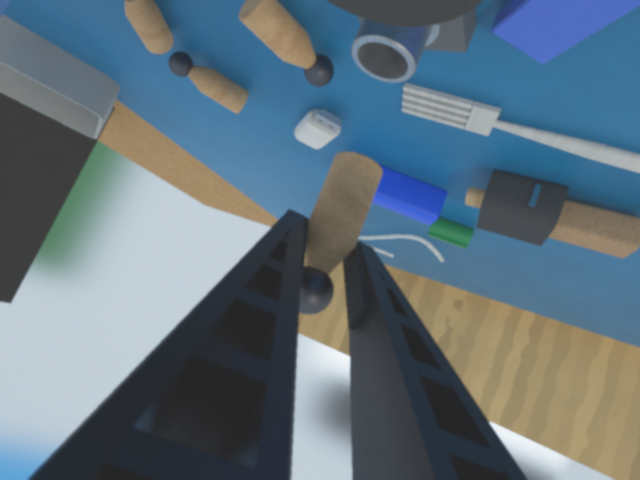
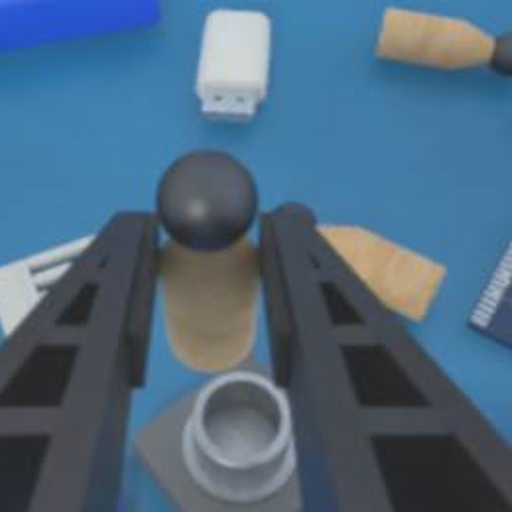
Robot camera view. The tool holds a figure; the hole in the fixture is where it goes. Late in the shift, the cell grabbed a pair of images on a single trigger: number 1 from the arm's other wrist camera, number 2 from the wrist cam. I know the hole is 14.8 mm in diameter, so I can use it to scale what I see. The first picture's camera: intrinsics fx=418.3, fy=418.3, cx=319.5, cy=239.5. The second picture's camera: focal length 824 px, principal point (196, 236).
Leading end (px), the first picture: (359, 163)
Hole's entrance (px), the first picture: (382, 61)
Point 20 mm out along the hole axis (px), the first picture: (355, 124)
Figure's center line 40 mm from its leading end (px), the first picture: (304, 302)
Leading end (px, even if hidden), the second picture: (211, 331)
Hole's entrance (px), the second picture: (241, 416)
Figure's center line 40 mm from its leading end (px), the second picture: (206, 185)
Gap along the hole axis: 28.4 mm
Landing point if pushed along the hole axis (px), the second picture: (211, 404)
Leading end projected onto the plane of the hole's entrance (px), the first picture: (396, 75)

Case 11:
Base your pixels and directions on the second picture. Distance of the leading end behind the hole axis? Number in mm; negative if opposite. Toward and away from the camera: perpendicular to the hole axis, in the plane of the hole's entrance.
2.3

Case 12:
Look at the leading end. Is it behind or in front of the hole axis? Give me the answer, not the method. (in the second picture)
Behind

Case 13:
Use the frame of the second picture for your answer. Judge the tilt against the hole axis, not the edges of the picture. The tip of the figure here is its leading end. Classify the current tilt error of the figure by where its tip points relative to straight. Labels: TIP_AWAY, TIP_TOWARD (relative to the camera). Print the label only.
TIP_AWAY

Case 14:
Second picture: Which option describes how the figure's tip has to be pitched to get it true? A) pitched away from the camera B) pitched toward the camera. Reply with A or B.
B
